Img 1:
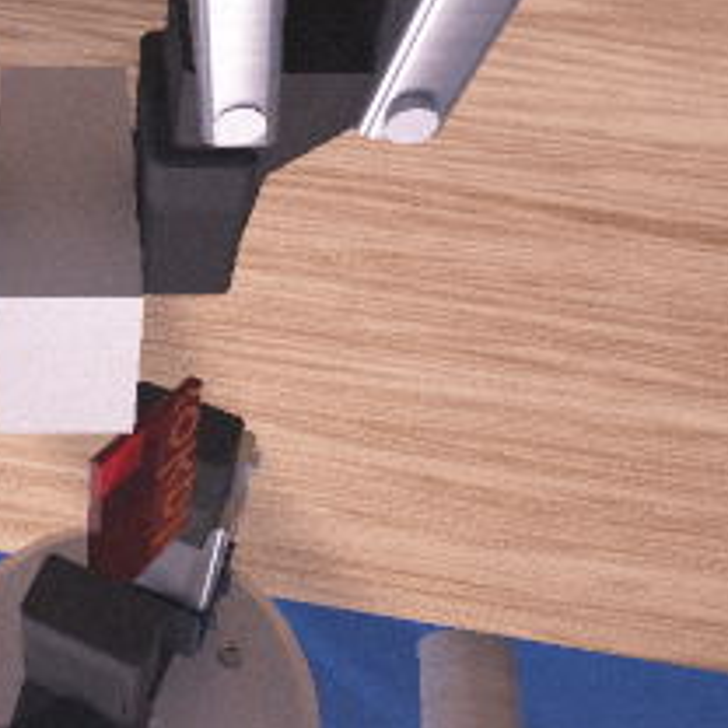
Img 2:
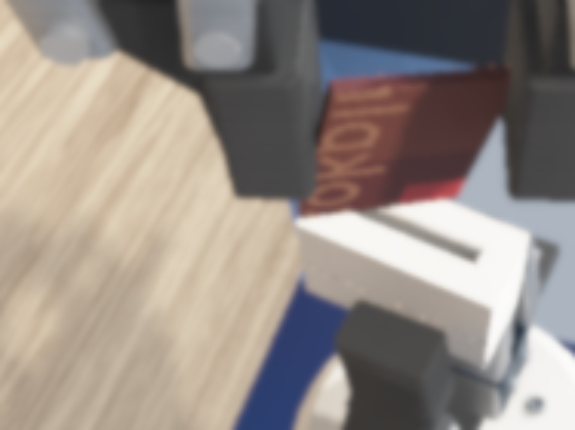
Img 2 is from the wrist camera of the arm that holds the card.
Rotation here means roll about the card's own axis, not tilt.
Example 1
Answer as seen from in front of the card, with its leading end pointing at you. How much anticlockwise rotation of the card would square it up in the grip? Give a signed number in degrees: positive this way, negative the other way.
15.1
